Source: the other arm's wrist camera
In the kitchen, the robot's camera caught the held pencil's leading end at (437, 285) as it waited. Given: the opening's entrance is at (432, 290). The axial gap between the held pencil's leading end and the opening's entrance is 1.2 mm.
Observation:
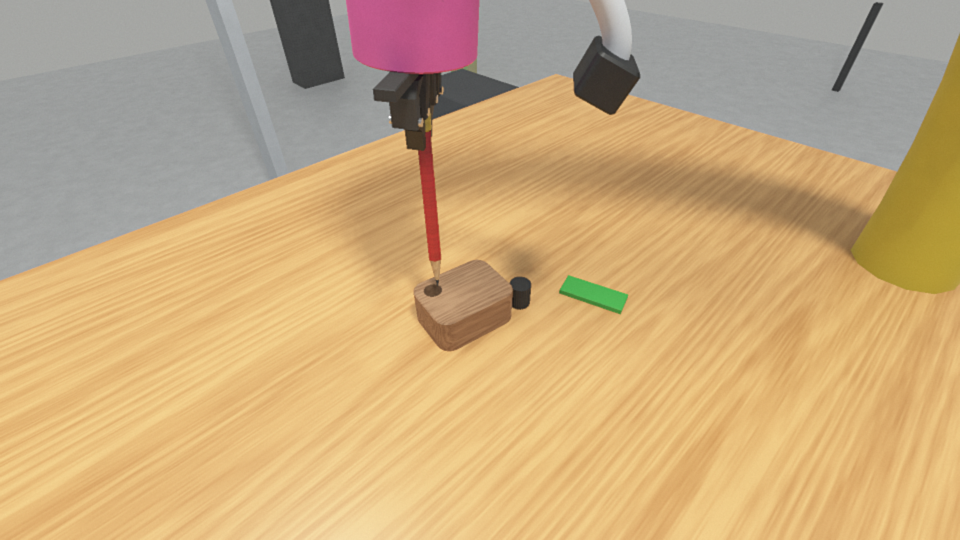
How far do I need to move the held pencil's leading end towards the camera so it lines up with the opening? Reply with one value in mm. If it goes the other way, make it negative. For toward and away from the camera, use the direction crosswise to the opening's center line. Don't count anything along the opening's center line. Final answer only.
3.0

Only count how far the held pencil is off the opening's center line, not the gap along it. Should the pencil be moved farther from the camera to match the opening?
No

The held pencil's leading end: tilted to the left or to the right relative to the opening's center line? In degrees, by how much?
left, 1°

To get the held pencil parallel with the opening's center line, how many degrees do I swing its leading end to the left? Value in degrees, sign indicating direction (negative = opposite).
-1

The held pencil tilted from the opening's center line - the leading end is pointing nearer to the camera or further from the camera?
nearer

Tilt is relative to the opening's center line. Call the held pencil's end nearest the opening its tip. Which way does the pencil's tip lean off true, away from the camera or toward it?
Toward

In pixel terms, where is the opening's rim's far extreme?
(432, 283)

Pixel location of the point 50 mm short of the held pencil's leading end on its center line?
(432, 223)

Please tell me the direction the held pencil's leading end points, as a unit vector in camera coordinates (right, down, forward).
[0.03, 0.85, 0.53]

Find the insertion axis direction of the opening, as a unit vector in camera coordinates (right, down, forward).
[0.02, 0.76, 0.66]

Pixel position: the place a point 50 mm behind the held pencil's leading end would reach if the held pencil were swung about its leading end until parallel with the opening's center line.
(431, 229)

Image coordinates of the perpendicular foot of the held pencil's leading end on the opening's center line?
(432, 288)

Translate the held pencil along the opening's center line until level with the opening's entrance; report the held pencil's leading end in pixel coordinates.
(437, 286)
